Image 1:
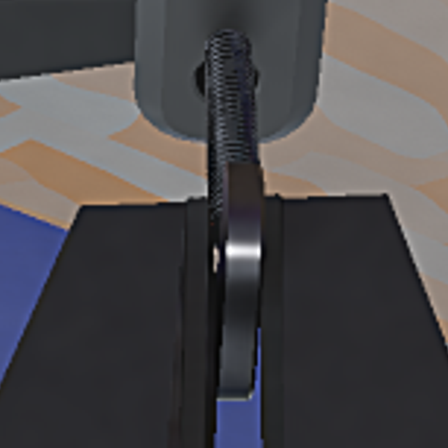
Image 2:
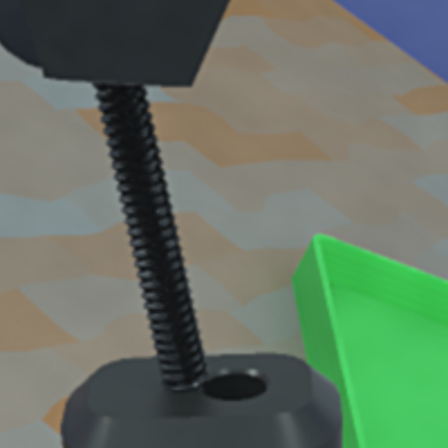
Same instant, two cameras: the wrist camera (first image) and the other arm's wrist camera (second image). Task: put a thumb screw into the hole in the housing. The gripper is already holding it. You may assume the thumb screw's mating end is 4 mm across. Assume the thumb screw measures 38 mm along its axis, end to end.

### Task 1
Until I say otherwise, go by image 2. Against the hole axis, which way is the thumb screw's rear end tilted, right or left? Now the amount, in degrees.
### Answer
Left, 8 deg
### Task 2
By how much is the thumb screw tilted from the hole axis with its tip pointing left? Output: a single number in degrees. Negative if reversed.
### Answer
-8
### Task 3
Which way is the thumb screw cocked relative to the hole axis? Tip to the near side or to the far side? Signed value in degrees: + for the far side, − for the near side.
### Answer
-1
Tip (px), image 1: [228, 48]
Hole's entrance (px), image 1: [226, 82]
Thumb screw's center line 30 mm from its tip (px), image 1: [237, 261]
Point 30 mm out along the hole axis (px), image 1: [224, 345]
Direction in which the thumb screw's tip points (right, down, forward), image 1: [-0.05, -0.44, 0.90]
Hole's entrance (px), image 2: [234, 384]
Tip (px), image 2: [186, 381]
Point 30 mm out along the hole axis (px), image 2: [217, 11]
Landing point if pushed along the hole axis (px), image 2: [186, 386]
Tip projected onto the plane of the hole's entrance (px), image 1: [228, 45]
